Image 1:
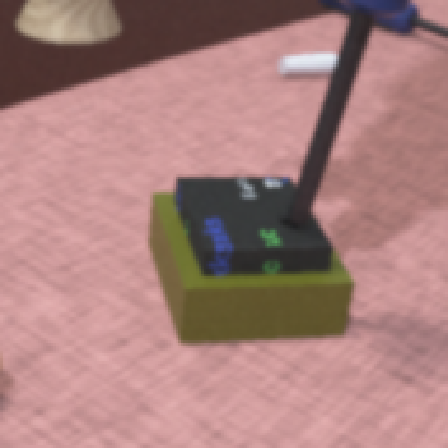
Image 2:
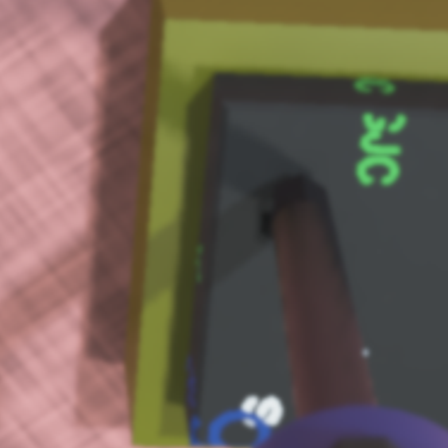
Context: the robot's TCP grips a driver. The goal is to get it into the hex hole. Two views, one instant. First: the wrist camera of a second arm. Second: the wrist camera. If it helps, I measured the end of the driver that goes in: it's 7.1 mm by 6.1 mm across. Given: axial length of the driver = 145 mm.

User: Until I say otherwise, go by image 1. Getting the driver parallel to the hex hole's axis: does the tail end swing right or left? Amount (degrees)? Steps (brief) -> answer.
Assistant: Leading end at [297, 219]
50 mm back along its center line: [343, 76]
If it were straight, that would be at [323, 67]
The difference has a component of 21.9 px right
At about 3.48 px/mm, that's 21.9 / 3.48 = 6.3 mm
Its tail end leans asin(6.3 / 50) = 7° that way, so its leading end points left
Final answer: left, 7 deg
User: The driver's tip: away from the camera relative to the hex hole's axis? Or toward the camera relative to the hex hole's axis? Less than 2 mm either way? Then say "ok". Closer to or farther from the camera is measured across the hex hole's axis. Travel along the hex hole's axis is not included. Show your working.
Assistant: Image 1: leading end at [297, 219], hex hole at [291, 221]
Image 2: leading end at [298, 200], hex hole at [290, 222]
Let g be the gap along the axis, d the offset away from image 1's camera, and s the offset to the right in image 1
s ≈ 1.5 mm
In image 1 it looks 0.8 mm out along the axis: 0.88 g + 0.47 d = 0.8
In image 2 it looks 1.7 mm across the axis (right is positive): -0.67 d - 0.74 s = 1.7
Solving: g = 3.1 mm, d = -4.2 mm
Final answer: toward
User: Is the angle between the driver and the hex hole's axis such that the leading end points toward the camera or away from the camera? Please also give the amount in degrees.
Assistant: away, 4 deg
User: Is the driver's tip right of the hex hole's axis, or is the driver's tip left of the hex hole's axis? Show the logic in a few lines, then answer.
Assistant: Leading end at [297, 219], hex hole at [291, 221]
Gap along the axis ≈ 3.2 mm
Pushed straight in, it lands at [295, 228]
Its miss has a component of 4.8 px right
Scale that way ≈ 3.18 px/mm
Offset = 4.8 / 3.18 = 1.5 mm
Final answer: right
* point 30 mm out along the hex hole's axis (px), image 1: [306, 134]
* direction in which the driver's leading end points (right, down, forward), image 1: [-0.27, 0.80, 0.53]
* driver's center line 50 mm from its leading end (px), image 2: [332, 389]
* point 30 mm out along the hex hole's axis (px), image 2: [330, 353]
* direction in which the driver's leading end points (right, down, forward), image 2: [0.04, -0.26, 0.97]
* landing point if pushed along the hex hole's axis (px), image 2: [294, 188]
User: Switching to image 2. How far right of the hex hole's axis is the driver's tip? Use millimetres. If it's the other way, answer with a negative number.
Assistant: 1.8
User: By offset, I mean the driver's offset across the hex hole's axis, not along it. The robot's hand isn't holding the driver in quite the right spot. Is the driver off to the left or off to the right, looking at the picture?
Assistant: It's off to the right.
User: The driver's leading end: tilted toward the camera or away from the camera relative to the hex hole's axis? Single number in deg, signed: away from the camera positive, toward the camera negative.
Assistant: 8
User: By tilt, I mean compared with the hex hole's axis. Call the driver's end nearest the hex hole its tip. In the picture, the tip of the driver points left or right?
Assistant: right
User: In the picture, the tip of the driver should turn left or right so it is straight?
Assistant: left
